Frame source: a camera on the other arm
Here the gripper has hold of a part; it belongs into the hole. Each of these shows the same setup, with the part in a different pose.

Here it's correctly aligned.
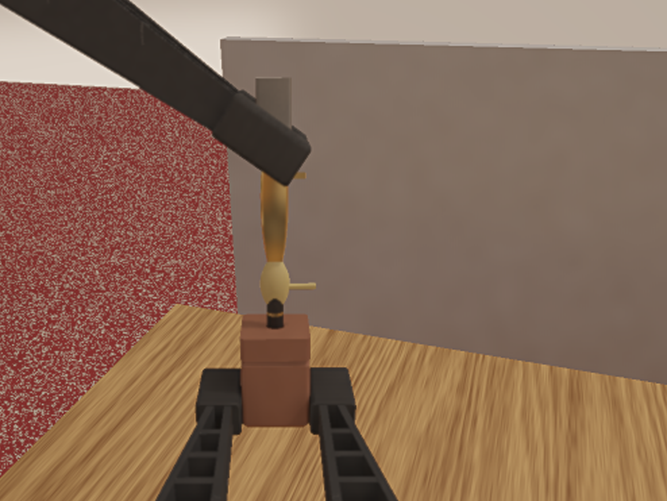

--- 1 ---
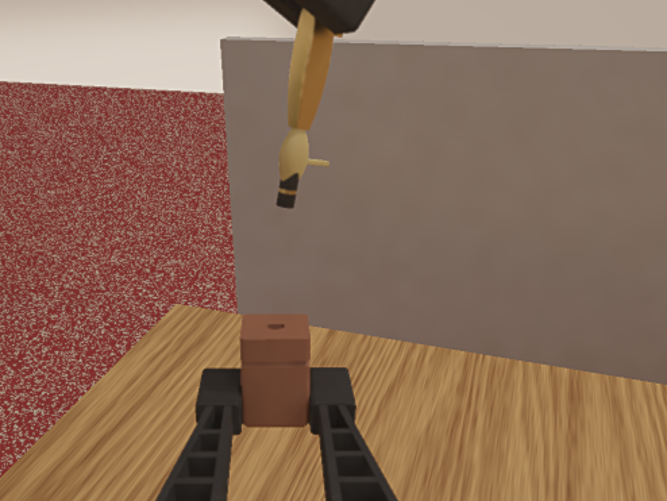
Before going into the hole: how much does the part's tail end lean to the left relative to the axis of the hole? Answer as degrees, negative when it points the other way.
-10

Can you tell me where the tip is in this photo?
(284, 206)

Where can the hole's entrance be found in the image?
(275, 326)

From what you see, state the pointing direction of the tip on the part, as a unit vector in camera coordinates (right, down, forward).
[-0.17, 0.90, 0.39]

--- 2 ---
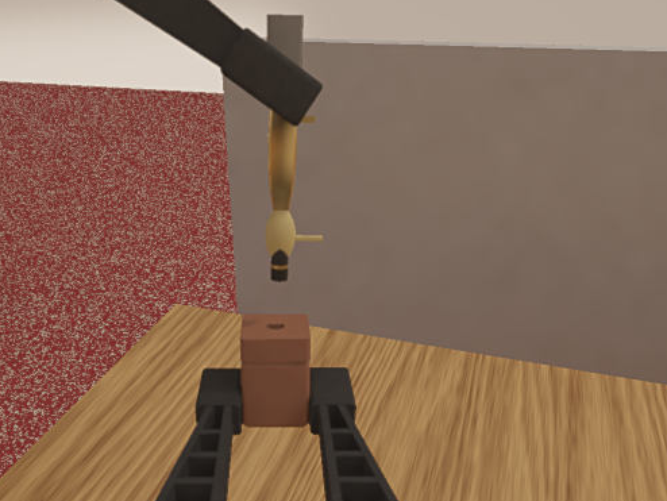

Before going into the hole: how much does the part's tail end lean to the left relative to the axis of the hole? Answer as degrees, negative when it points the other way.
-1

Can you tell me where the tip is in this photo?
(279, 279)

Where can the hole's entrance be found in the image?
(275, 326)

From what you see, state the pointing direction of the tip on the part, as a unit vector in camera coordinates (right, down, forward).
[-0.02, 0.92, 0.39]

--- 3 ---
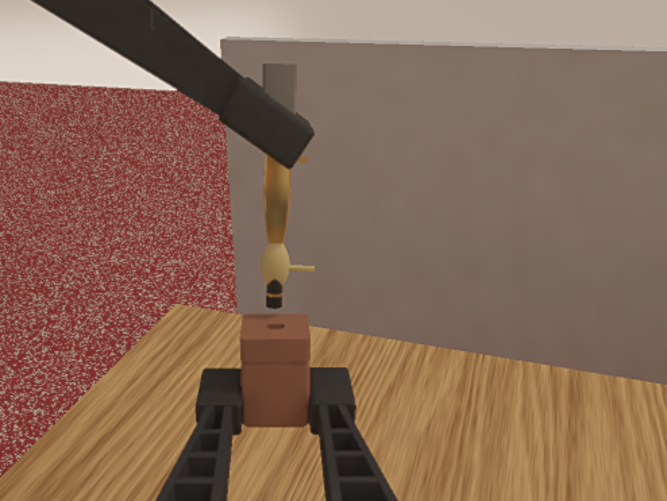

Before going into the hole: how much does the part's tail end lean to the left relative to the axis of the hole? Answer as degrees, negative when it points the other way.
-2

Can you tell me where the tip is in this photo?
(274, 306)

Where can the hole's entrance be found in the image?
(275, 326)

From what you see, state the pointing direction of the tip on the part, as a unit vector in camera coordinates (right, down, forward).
[-0.03, 0.91, 0.42]

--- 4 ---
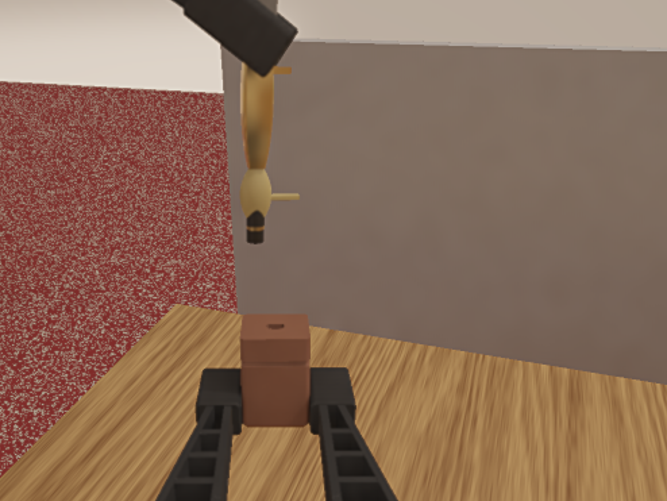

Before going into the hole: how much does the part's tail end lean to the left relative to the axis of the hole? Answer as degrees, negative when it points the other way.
-2

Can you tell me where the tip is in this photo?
(255, 241)

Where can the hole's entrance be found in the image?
(275, 326)

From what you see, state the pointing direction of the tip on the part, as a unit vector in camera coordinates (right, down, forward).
[-0.03, 0.88, 0.48]

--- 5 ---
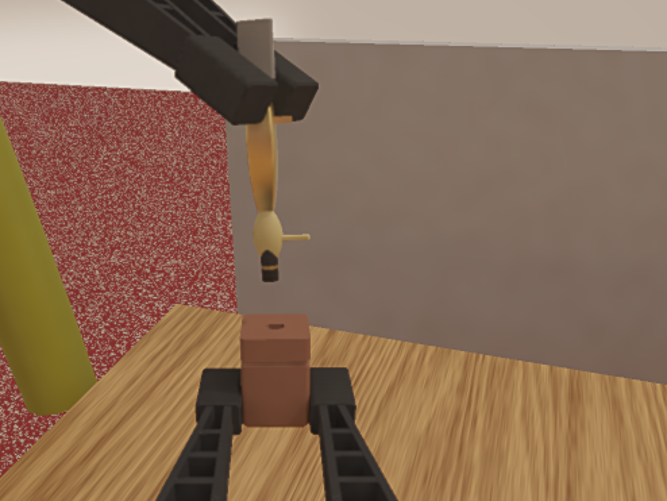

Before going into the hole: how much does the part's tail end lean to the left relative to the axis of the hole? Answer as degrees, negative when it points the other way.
3

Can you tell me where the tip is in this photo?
(270, 280)

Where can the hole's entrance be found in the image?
(275, 326)

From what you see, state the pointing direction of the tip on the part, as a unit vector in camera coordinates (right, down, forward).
[0.06, 0.93, 0.36]

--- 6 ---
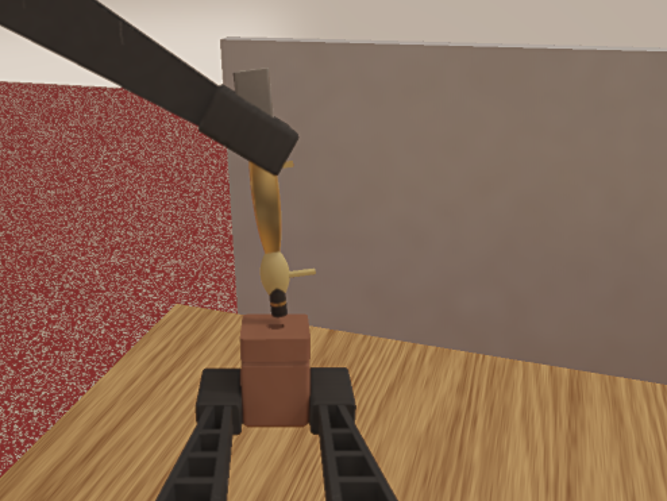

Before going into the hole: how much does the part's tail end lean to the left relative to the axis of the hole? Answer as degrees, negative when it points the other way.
6

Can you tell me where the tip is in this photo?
(279, 314)

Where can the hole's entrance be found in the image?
(275, 326)

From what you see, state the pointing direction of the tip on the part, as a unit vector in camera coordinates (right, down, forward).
[0.11, 0.88, 0.46]
